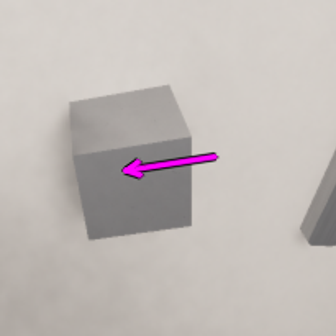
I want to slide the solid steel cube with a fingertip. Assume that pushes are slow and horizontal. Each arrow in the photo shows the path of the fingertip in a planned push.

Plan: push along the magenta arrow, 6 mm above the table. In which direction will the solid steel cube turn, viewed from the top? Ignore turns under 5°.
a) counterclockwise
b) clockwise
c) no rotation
b
